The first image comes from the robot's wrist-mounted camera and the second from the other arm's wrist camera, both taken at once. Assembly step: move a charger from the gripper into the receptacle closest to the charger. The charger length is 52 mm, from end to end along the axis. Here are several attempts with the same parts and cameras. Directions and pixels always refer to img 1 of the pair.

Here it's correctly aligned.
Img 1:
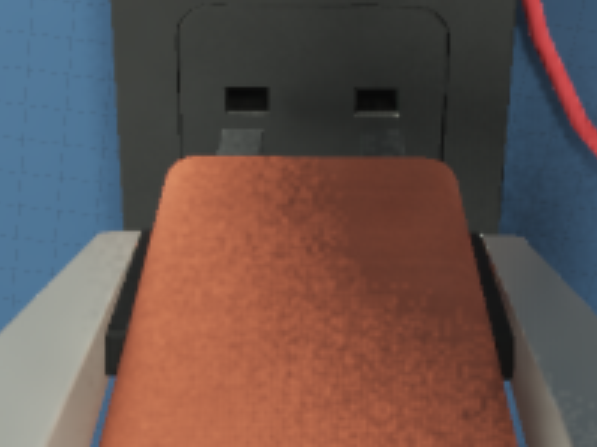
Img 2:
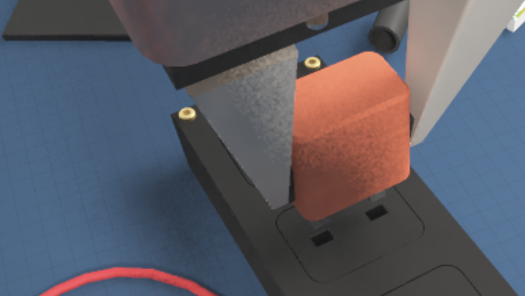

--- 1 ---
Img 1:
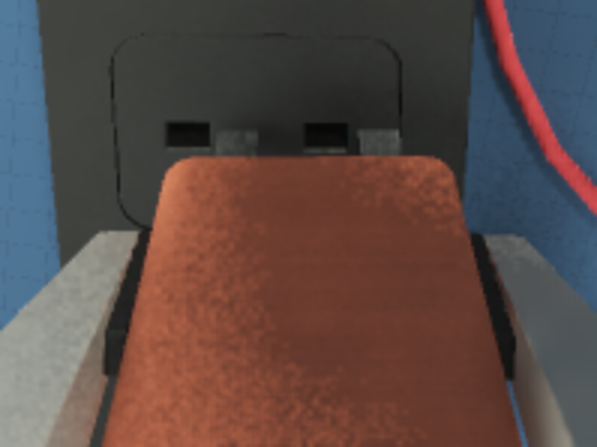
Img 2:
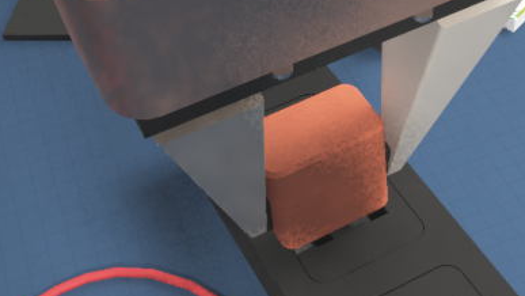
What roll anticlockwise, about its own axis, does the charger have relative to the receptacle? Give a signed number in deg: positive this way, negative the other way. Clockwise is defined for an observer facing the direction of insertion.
0

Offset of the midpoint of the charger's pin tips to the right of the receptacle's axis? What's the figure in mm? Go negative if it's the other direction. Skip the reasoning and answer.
8

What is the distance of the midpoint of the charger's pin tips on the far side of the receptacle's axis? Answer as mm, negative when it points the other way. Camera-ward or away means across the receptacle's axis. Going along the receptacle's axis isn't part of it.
-1
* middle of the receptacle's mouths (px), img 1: [257, 137]

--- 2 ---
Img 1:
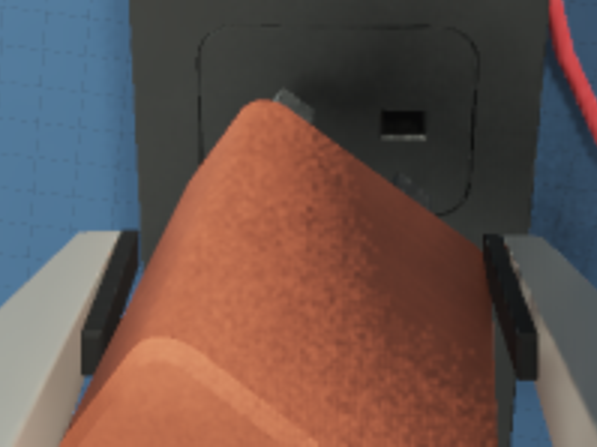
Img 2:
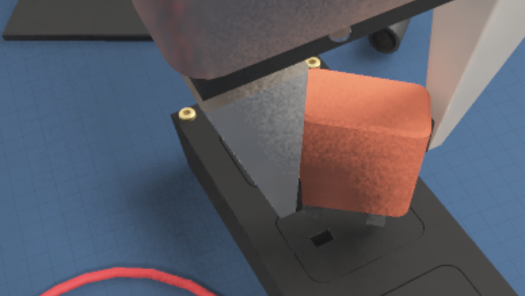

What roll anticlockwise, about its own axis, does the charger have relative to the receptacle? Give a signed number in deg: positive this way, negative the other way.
-32

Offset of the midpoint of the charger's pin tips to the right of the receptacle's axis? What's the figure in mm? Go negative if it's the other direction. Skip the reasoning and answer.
2

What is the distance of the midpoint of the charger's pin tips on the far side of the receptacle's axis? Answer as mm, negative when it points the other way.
0
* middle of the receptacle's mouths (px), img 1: [336, 124]

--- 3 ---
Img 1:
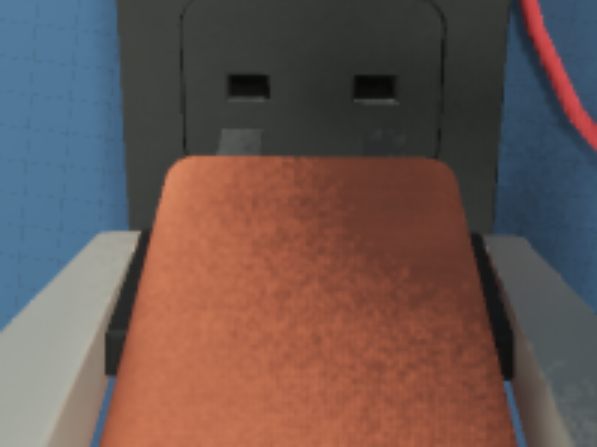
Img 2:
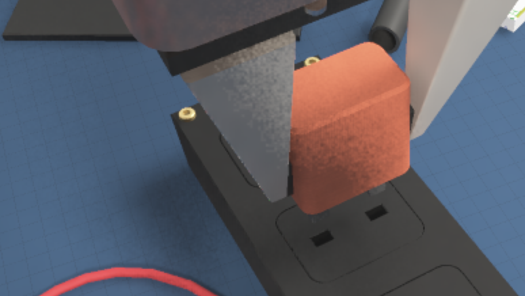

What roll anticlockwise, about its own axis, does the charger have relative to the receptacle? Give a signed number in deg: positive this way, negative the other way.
0

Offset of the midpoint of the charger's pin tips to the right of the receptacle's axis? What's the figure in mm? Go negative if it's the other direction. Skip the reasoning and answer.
0

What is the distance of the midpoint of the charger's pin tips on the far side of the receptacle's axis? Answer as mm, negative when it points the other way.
0
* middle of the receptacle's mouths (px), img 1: [312, 88]

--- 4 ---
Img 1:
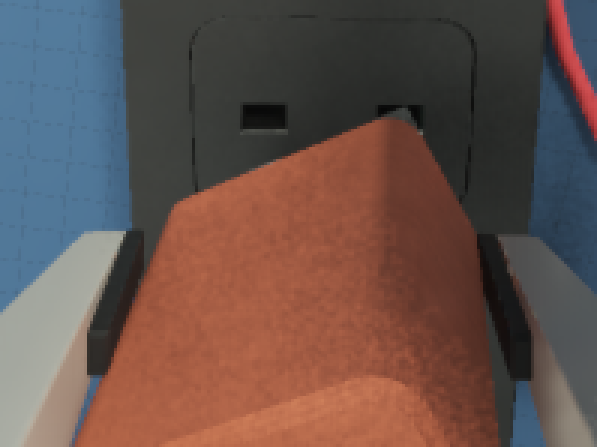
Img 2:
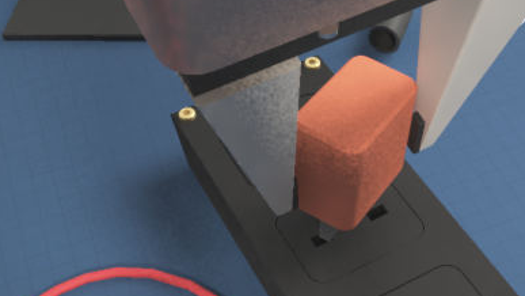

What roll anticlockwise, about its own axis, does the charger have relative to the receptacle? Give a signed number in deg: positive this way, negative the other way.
30

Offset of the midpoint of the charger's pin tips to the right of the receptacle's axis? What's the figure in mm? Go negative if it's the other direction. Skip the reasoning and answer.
0

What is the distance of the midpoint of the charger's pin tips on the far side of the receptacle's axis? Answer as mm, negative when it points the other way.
3
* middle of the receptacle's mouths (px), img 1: [332, 119]

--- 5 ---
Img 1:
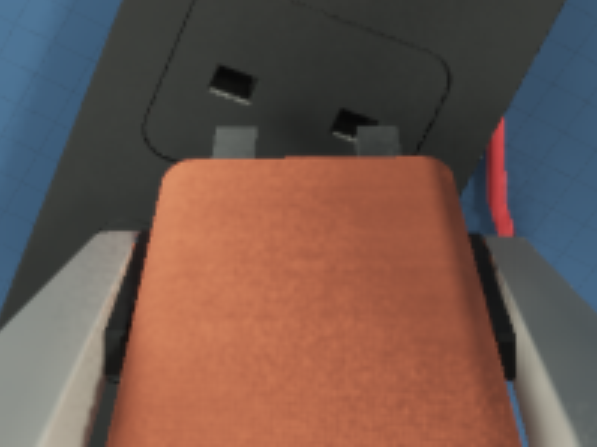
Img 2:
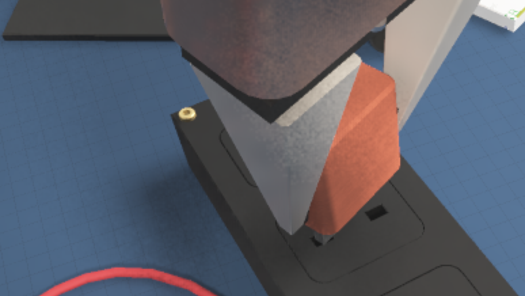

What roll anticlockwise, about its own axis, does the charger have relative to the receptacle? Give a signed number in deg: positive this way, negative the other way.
22

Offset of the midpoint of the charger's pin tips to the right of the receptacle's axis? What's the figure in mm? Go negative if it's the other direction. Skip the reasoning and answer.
2

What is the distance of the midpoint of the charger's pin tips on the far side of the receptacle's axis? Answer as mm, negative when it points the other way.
-1
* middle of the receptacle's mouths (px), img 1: [295, 106]
